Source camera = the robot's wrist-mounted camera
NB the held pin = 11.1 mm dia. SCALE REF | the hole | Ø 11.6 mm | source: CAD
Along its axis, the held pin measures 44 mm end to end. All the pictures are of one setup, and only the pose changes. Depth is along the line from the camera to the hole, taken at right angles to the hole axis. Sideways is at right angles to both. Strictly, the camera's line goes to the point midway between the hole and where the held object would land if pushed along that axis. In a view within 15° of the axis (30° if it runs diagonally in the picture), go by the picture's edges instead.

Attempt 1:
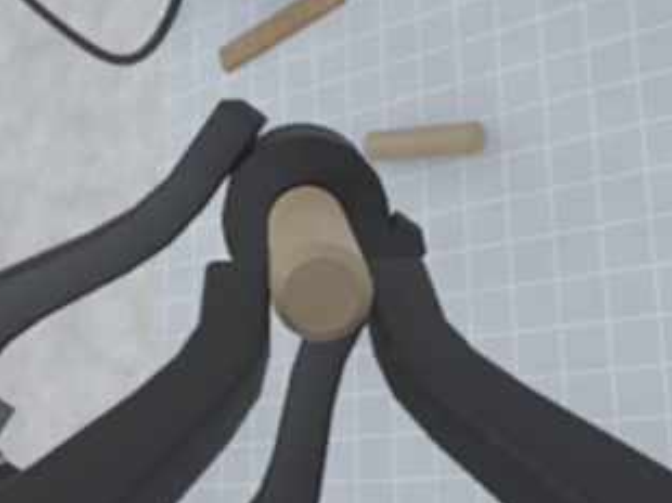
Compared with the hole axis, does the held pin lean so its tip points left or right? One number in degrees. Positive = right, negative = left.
0

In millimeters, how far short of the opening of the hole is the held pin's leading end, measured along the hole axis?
Can't tell exactly from nearly end-on: about 0 to 11 mm. A look from the side would settle it.

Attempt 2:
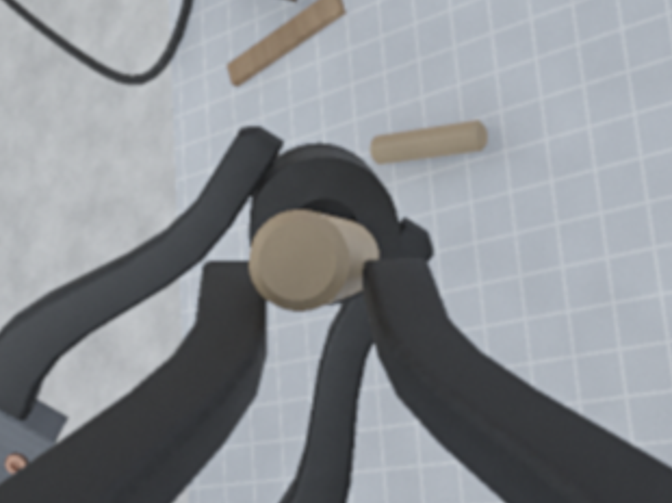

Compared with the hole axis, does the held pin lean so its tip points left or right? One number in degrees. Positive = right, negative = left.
+11

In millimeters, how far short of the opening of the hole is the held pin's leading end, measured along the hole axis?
Can't tell exactly from nearly end-on: about 12 to 31 mm. A look from the side would settle it.

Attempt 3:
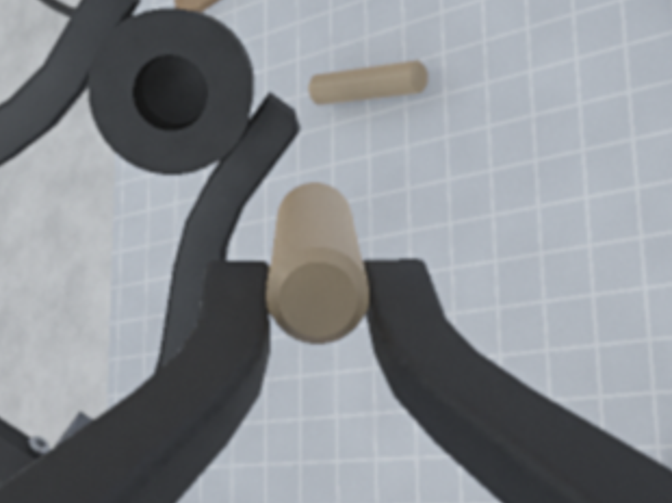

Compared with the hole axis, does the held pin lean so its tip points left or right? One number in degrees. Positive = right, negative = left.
+2

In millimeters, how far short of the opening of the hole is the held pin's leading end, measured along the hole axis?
Can't tell exactly from nearly end-on: about 2 to 20 mm. A look from the side would settle it.

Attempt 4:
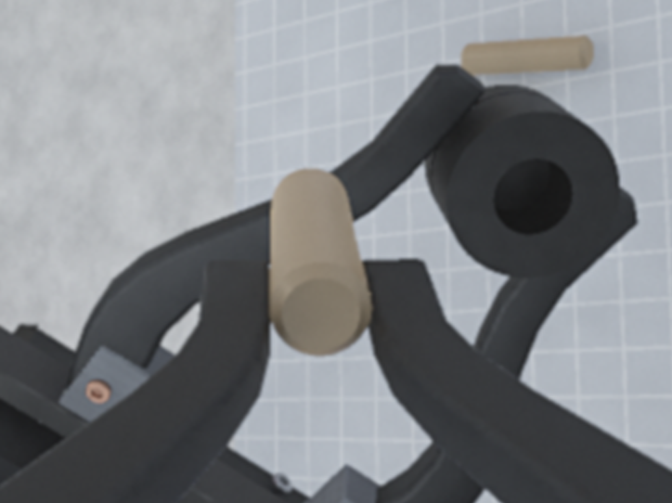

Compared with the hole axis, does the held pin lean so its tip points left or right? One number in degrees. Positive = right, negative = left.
+1

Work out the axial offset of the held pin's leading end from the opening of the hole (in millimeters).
0

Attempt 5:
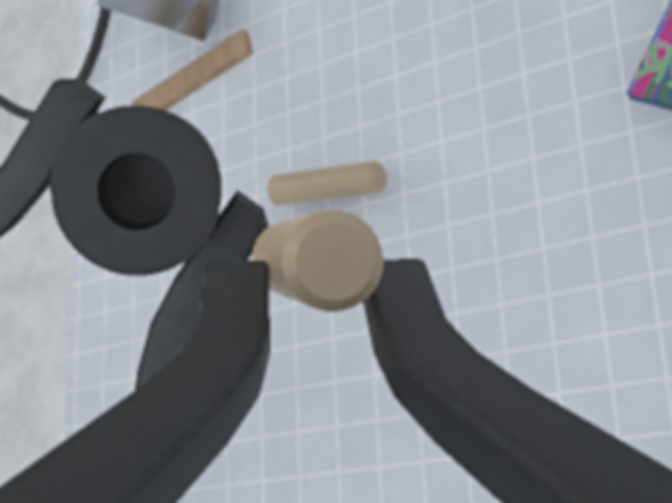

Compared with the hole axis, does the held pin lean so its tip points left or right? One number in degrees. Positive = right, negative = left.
-3

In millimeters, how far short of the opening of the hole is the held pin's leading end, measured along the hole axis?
Can't tell exactly from nearly end-on: about 0 to 11 mm. A look from the side would settle it.

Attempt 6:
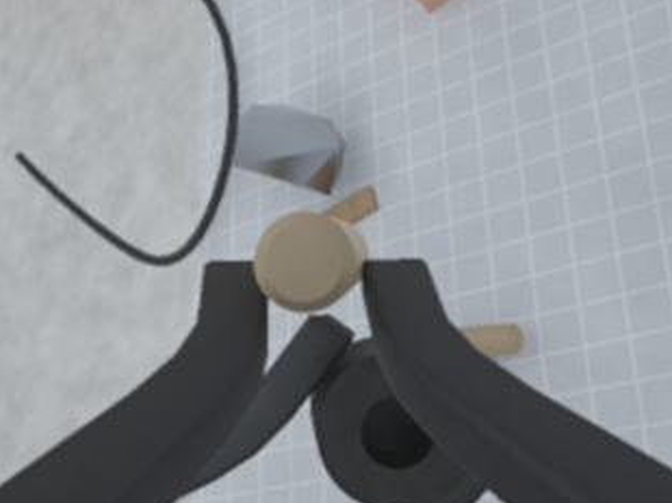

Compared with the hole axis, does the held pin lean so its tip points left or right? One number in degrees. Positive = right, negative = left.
+8

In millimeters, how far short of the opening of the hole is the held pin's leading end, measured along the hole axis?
Can't tell exactly from nearly end-on: about 0 to 14 mm. A look from the side would settle it.

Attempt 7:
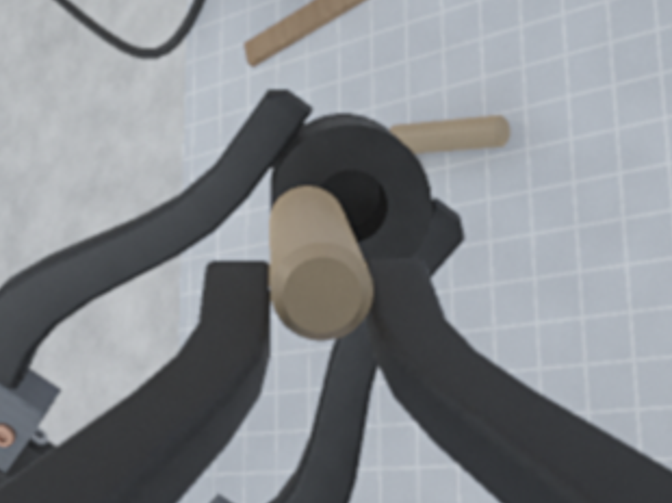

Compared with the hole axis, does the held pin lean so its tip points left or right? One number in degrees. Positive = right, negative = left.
-1

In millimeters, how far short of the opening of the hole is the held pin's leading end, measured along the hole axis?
Can't tell exactly from nearly end-on: about 1 to 19 mm. A look from the side would settle it.

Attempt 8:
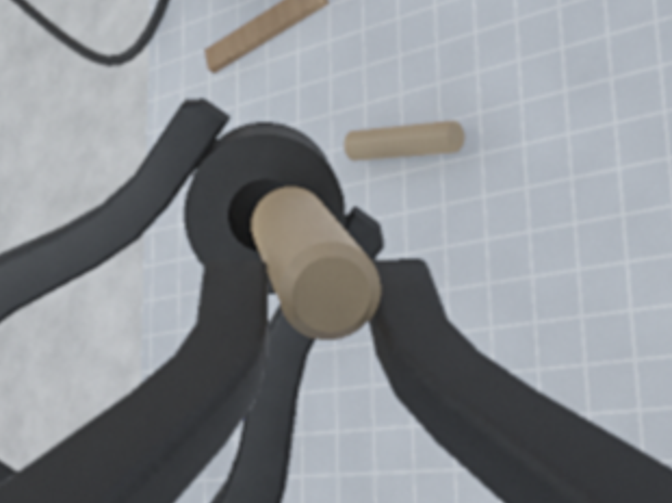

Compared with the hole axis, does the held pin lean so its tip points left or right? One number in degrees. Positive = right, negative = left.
-5

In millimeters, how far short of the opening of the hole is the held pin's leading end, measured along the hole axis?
Can't tell exactly from nearly end-on: about 1 to 18 mm. A look from the side would settle it.
